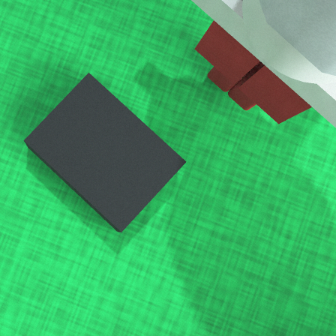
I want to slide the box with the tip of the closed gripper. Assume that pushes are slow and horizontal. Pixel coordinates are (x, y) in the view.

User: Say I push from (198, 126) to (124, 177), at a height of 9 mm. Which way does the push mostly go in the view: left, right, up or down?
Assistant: left

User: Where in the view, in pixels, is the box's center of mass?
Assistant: (103, 154)

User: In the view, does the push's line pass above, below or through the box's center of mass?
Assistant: Below it

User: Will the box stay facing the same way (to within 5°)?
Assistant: No
